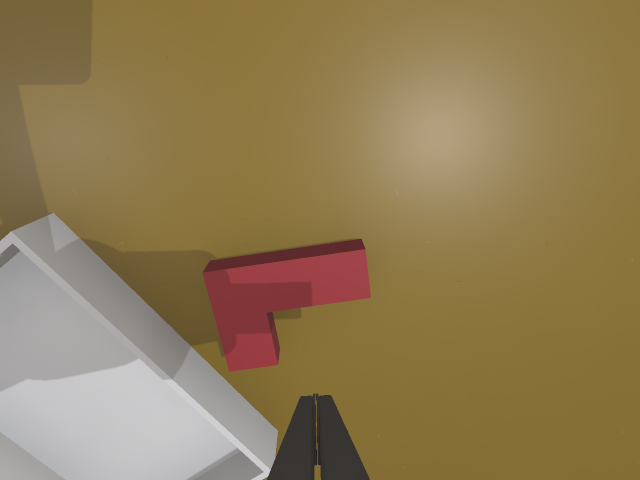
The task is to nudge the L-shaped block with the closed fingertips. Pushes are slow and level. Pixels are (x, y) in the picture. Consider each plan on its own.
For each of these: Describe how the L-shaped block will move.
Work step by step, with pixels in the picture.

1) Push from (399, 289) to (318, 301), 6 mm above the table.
Center of mass: (277, 295)
Looking along the push, its line passes 8 mm left of the center of mass.
The fingertip meets that side 41° from head-on, so it slides along it, and the force ends up near the center of mass.
Answer: It slides along with almost no turn.

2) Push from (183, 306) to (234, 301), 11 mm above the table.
Center of mass: (277, 295)
Looking along the push, its line passes 1 mm left of the center of mass.
That leaves almost no lever to turn it.
Answer: It slides along with almost no turn.
